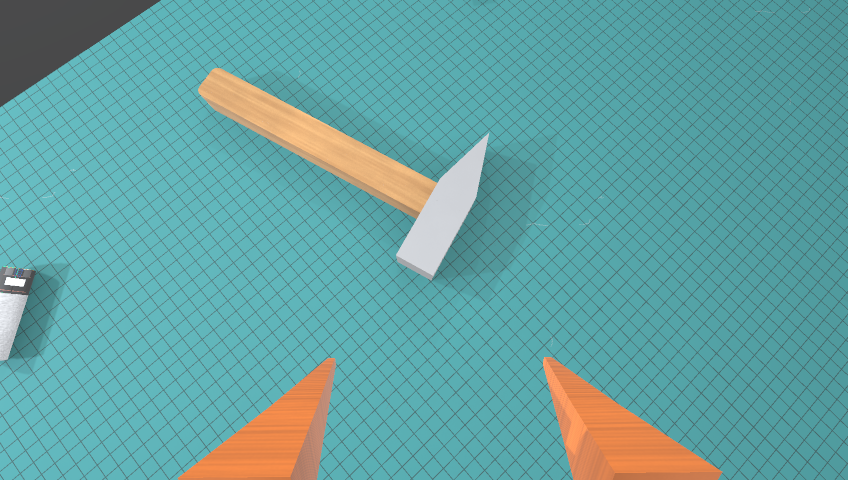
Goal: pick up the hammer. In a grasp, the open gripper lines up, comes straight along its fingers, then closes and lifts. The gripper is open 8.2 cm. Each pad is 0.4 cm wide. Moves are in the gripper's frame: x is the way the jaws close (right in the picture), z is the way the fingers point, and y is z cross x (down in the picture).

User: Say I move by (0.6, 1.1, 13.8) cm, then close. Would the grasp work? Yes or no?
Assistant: No

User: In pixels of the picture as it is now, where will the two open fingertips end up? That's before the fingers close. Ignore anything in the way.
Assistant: (379, 229) and (494, 229)

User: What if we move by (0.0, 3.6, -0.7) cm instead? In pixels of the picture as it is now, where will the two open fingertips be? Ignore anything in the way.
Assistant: (340, 438) and (535, 436)

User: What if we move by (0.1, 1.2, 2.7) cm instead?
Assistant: (350, 338) and (525, 337)
